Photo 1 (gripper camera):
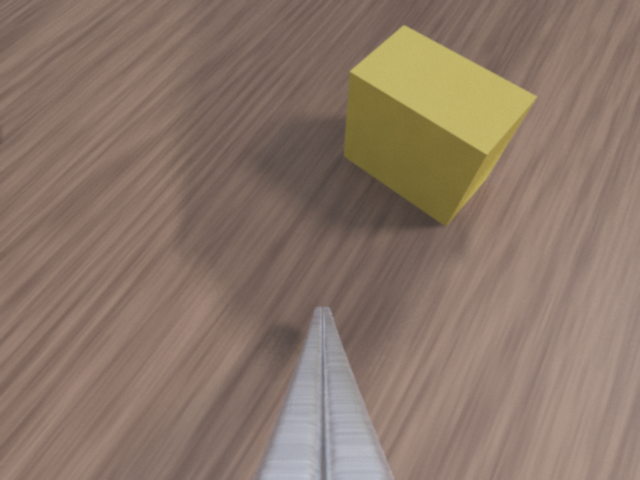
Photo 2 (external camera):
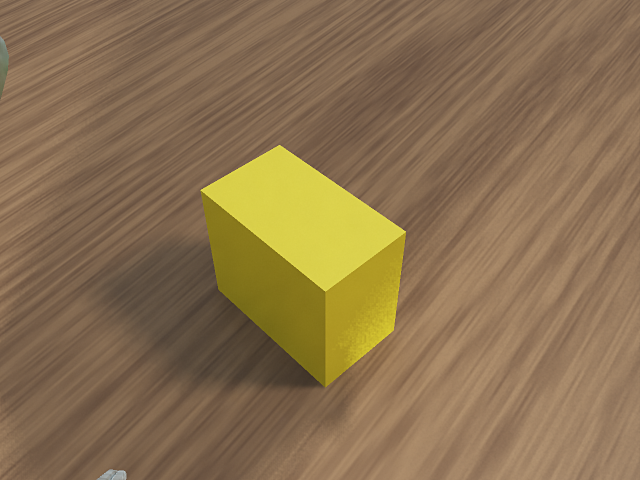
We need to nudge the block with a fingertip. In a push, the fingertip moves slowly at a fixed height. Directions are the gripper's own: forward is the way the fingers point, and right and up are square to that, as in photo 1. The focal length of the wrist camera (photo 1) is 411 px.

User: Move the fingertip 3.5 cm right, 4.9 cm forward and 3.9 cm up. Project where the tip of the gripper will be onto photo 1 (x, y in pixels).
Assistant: [410, 161]

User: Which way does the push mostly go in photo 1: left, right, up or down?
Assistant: up

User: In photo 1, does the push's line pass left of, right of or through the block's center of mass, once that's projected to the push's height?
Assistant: Through it

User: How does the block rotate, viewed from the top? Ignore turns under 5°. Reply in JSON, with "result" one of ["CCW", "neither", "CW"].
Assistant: {"result": "neither"}

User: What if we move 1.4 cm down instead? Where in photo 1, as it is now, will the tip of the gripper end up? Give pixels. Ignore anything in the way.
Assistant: [322, 349]

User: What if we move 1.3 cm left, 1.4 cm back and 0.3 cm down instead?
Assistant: [279, 351]

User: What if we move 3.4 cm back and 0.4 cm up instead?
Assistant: [322, 382]
